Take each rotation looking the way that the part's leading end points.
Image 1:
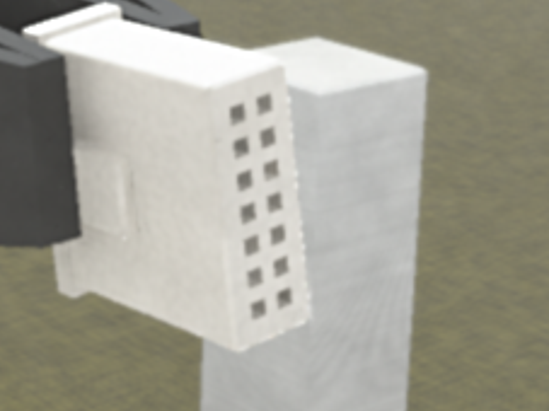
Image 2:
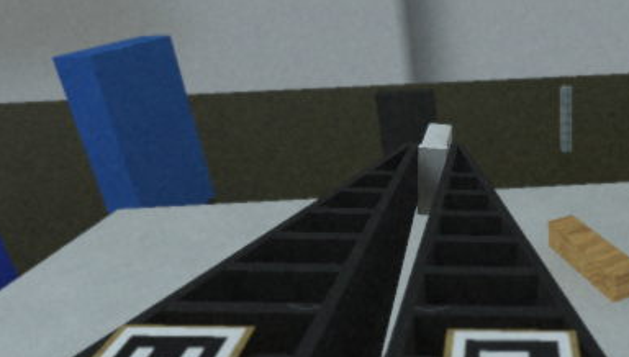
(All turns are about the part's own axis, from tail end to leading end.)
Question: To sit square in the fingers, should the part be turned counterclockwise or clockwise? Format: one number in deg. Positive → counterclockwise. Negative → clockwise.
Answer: 3.4
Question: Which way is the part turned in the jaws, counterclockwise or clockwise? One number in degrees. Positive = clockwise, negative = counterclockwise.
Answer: 3.4
